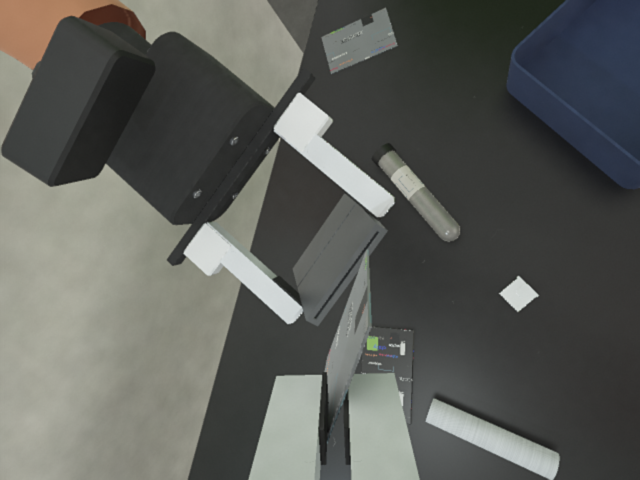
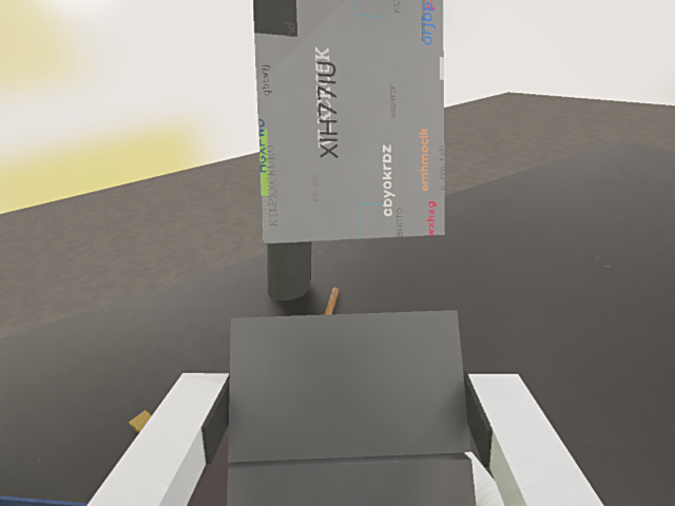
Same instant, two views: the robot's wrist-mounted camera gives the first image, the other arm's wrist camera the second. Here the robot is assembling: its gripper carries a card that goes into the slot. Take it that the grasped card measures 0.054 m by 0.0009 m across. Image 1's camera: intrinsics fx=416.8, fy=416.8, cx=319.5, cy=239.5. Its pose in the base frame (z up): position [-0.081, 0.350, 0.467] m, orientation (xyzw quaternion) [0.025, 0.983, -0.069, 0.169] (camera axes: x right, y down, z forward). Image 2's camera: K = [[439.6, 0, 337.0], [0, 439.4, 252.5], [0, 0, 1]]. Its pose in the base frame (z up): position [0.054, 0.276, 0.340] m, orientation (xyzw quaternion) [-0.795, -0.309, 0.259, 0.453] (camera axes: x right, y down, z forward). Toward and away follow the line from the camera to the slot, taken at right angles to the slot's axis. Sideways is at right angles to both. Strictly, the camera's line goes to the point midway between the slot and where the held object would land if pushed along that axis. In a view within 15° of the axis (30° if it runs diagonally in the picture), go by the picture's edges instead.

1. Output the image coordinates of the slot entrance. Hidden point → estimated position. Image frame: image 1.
(345, 276)
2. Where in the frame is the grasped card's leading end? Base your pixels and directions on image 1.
(347, 305)
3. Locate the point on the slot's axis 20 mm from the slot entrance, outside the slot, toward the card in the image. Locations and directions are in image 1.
(355, 296)
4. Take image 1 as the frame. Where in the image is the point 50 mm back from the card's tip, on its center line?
(341, 356)
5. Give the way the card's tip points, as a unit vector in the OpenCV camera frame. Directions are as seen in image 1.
[0.10, -0.19, 0.98]
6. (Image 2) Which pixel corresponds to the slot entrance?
(344, 315)
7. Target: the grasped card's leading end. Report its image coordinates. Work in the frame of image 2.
(359, 239)
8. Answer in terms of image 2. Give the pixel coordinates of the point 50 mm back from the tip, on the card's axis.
(355, 55)
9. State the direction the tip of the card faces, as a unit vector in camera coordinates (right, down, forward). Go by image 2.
[0.03, 0.99, 0.10]
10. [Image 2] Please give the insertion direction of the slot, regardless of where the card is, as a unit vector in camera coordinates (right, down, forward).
[0.04, 0.97, -0.23]
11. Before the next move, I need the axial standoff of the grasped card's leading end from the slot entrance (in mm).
21.2 mm
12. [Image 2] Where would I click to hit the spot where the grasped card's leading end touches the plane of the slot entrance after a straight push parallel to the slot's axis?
(363, 314)
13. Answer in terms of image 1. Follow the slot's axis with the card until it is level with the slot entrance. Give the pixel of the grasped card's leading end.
(337, 283)
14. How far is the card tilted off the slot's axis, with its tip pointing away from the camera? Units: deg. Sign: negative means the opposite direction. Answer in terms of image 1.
16
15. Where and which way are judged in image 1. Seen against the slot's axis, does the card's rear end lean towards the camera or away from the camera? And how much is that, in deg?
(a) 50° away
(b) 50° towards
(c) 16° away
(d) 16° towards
d
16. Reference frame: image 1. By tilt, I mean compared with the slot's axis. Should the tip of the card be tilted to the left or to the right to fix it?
The tip should be tilted to the left.
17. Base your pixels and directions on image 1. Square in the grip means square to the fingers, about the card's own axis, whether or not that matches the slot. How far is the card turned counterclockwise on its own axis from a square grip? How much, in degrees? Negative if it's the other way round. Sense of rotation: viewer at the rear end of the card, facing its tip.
-21
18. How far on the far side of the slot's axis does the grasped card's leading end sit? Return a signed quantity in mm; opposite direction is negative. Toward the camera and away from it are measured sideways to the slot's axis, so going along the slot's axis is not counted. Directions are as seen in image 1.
1.3
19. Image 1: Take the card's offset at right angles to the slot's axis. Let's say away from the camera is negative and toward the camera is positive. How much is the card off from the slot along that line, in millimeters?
-1.3 mm
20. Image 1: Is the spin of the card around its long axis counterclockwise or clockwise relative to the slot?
counterclockwise
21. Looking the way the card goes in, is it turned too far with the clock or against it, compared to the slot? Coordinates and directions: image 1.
Against it
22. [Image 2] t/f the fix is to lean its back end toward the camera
false
